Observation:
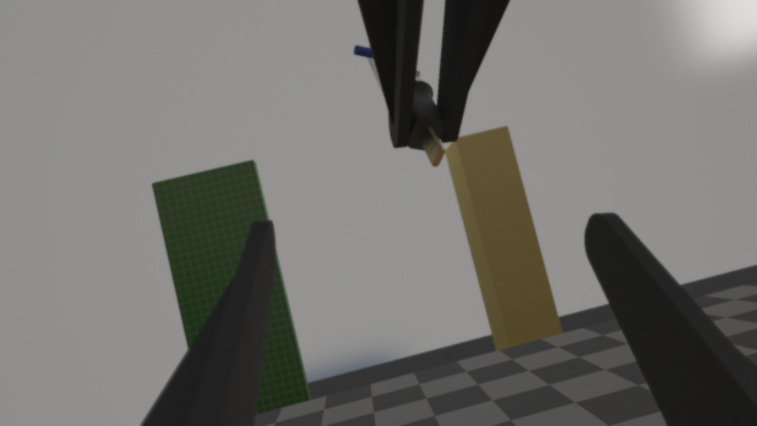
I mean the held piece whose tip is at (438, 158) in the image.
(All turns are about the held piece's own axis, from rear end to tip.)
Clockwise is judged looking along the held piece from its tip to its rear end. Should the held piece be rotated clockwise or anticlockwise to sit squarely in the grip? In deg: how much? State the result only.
anticlockwise, 18 deg

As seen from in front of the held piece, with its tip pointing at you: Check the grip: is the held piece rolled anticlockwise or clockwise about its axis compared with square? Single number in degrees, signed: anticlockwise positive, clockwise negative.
-18
